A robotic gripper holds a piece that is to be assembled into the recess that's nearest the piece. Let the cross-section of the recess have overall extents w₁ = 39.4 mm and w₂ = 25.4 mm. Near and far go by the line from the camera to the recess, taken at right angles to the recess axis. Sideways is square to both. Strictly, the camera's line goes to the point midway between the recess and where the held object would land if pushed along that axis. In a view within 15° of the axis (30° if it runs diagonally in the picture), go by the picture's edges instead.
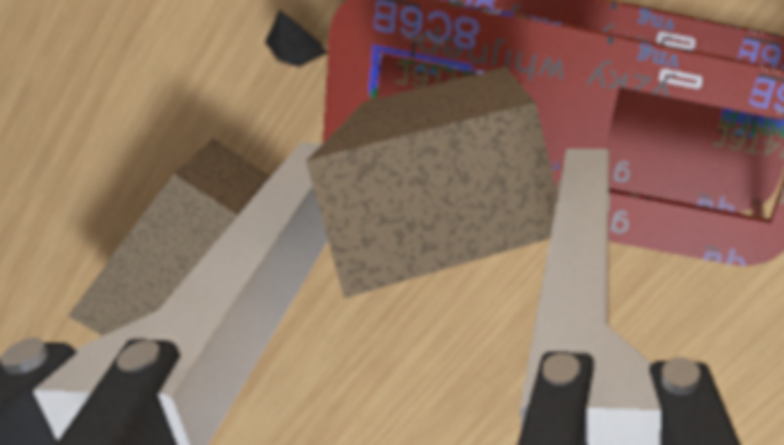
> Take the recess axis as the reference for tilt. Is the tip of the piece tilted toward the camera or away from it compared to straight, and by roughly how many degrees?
Away from the camera, 23.1°
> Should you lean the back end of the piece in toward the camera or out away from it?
away
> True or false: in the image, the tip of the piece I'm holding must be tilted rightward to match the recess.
True
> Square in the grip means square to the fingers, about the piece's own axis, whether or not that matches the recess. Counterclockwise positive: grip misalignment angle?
+13.8°
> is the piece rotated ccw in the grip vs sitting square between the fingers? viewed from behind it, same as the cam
yes
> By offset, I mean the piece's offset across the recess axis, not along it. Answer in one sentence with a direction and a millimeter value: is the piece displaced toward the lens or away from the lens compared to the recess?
It is displaced 4.9 mm toward the lens.
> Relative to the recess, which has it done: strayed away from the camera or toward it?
toward
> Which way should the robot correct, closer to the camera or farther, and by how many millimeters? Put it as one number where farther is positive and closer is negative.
+4.9 mm
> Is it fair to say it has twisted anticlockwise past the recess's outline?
Yes
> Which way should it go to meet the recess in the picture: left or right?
Left
